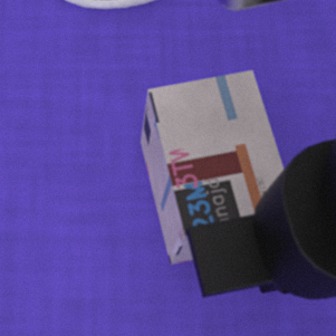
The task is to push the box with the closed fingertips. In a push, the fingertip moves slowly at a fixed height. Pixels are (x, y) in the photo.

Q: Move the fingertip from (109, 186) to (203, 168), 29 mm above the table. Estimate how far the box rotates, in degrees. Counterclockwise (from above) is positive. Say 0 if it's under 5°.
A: 0
